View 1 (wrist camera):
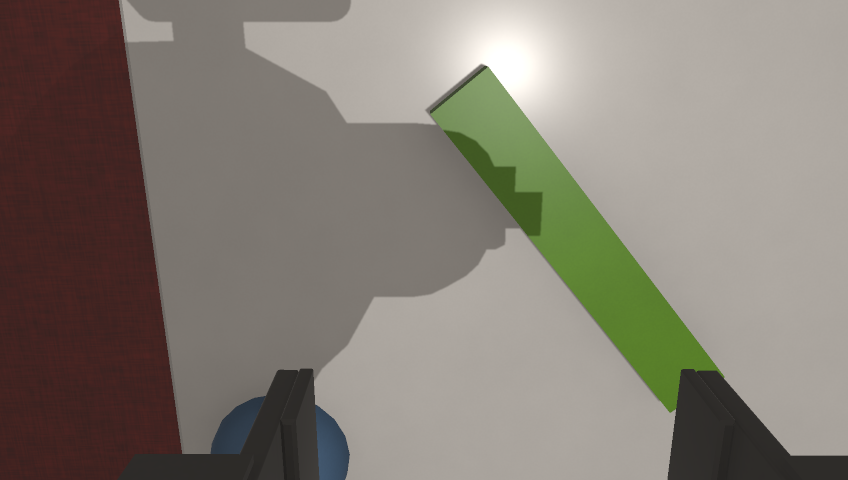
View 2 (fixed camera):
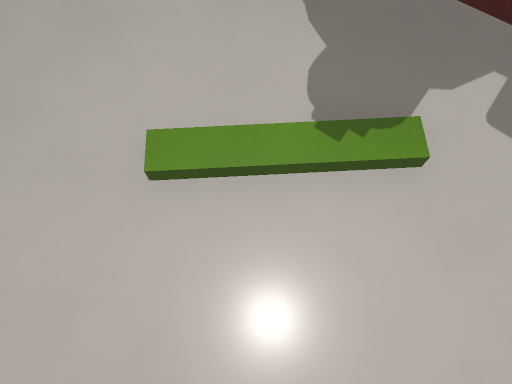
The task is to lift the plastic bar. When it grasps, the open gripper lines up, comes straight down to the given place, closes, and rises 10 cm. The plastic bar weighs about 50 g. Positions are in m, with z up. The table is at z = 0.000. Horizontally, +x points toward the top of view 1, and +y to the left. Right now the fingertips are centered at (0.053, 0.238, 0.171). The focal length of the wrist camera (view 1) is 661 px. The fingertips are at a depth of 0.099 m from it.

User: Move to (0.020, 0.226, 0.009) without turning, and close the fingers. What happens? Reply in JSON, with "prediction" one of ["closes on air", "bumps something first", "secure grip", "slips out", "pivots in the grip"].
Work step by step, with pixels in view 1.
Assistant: Open fingertips: (414, 272) and (547, 272)
Their height above the table: 0.009 m
Way in: a finger hits the plastic bar at (554, 249).
Answer: {"prediction": "bumps something first"}
